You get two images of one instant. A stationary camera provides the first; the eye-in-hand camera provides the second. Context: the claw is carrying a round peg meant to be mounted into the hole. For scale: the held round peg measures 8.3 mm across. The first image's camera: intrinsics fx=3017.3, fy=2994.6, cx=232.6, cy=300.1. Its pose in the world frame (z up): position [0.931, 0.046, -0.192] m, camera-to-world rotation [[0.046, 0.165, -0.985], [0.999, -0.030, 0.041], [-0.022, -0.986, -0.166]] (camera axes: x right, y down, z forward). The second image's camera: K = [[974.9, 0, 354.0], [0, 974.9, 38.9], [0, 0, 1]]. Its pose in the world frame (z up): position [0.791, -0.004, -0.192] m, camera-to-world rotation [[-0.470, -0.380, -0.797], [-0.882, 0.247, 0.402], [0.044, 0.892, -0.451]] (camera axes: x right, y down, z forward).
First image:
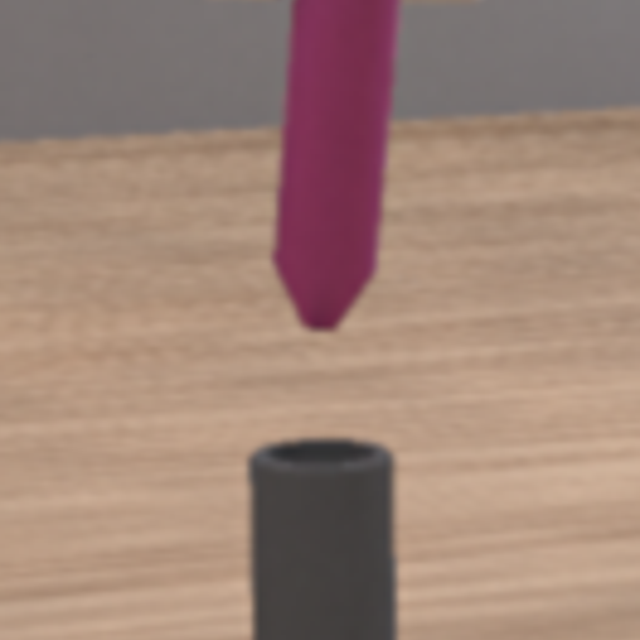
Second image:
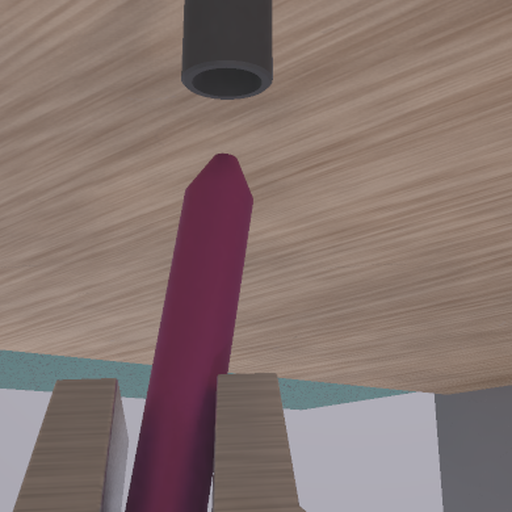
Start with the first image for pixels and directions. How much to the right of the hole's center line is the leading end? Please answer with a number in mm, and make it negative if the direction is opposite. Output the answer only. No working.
0.1

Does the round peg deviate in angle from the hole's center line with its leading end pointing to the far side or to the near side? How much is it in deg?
6° to the far side
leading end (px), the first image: (319, 327)
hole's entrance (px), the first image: (321, 452)
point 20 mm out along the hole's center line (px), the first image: (316, 204)
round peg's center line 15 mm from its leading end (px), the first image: (334, 143)
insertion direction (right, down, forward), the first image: [0.02, 0.99, 0.17]
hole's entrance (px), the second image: (227, 82)
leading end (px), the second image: (225, 158)
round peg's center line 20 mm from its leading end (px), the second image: (198, 320)
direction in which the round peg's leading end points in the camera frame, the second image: [0.09, -0.86, 0.50]
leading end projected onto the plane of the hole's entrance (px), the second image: (227, 83)
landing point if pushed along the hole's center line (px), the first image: (321, 452)
